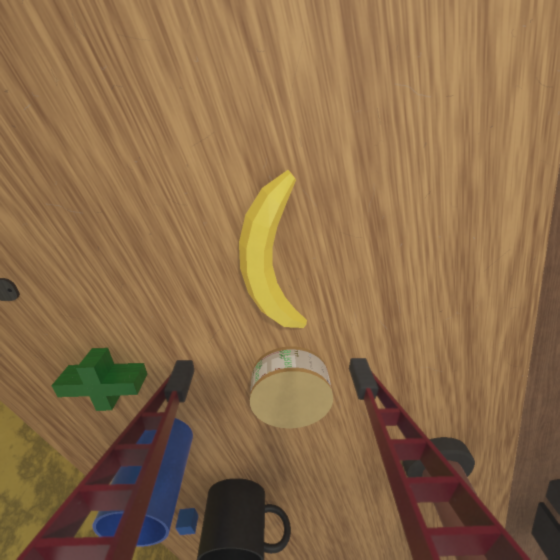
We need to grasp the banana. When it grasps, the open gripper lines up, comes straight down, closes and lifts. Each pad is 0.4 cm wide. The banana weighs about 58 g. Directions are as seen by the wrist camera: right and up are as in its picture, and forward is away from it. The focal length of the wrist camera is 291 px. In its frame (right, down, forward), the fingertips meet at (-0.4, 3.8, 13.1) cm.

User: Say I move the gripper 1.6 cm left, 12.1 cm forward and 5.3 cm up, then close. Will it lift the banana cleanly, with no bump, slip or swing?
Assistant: Yes

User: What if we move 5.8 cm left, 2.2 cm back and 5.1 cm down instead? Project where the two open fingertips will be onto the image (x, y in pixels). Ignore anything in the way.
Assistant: (22, 518) and (211, 513)

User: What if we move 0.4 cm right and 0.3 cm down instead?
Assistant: (203, 371) and (358, 369)

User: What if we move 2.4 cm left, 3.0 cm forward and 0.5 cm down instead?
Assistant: (167, 358) and (294, 356)

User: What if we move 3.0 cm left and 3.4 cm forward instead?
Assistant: (157, 347) and (281, 346)

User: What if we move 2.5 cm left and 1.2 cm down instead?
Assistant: (138, 391) and (294, 388)

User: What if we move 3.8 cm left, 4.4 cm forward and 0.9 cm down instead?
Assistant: (152, 359) and (269, 357)

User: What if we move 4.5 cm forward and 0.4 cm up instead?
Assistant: (216, 337) and (331, 336)
